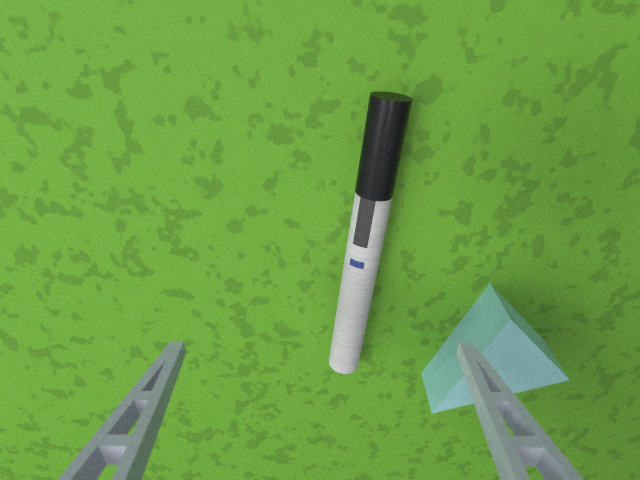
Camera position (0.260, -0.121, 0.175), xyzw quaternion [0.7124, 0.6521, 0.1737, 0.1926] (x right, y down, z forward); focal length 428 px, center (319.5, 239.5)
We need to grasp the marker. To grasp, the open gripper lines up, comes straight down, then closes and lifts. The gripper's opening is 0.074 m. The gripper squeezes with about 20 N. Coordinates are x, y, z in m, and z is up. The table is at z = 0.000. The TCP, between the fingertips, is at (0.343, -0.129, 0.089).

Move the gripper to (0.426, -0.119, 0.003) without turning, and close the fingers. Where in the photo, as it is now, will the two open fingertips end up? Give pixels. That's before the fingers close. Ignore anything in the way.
(284, 345) and (420, 345)

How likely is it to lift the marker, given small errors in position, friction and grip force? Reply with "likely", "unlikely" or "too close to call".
likely

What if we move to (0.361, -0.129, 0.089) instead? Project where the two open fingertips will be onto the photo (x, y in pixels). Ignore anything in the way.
(200, 391) and (453, 392)
